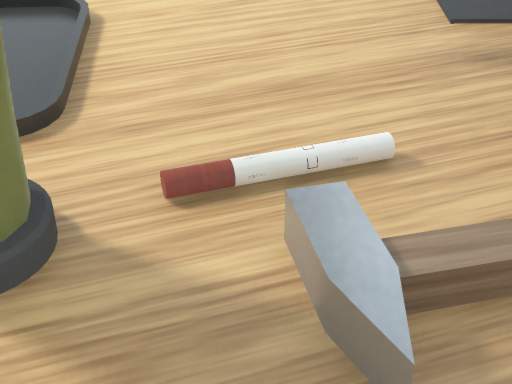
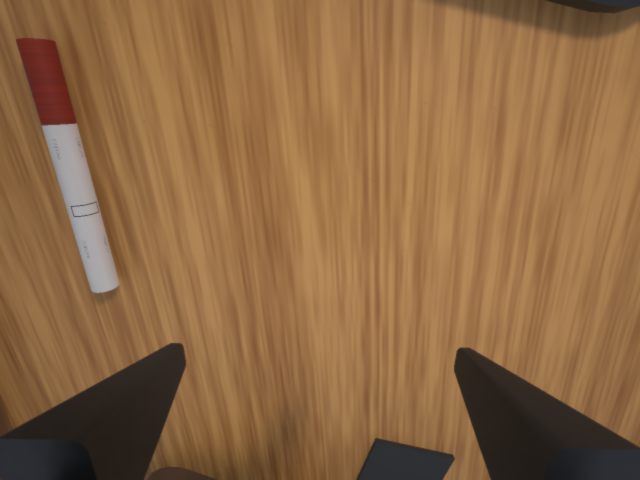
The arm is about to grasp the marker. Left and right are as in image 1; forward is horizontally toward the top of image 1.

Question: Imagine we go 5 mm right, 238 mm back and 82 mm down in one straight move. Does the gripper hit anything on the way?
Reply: Yes
